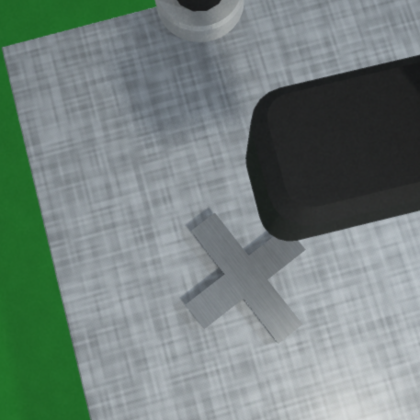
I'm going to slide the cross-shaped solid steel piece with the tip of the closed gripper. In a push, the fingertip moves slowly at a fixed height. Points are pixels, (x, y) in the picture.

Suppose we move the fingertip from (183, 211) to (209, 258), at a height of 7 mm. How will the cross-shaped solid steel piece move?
It slides, and turns counterclockwise by about 10° (seen from above).

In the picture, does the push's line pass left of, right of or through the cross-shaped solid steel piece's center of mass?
Left of it

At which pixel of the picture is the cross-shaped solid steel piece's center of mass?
(245, 277)

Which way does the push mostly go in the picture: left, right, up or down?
down
